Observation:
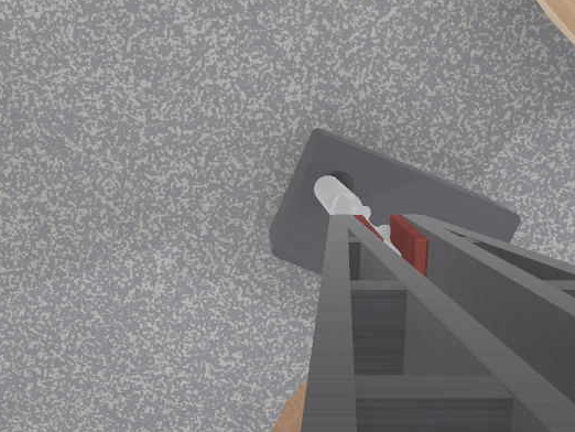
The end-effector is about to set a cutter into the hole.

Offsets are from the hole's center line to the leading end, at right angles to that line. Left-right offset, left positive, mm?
3 mm

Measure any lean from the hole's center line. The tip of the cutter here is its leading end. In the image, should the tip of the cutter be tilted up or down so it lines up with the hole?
up

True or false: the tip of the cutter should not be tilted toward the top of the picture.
False
